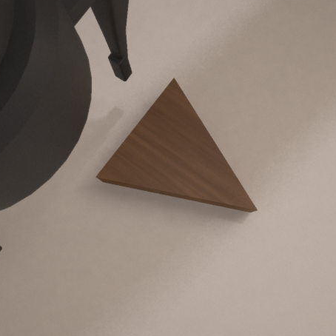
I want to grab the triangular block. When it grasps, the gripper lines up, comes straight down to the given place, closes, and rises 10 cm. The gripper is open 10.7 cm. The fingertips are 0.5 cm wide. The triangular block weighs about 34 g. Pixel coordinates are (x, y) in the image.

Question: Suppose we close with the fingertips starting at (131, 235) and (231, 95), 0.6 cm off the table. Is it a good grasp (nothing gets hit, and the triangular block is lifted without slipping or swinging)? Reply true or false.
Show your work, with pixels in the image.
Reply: Way in: clear.
The fingers overlap it by 1.2 cm from their tips.
Width at the pads: 4.7 cm
Once gripped, the pads press on it about 25° from head-on.
Weight: about 34 g
Center of mass: (175, 156), 0.6 cm horizontally from the middle of where it's gripped
The pads can hold that.
Answer: true
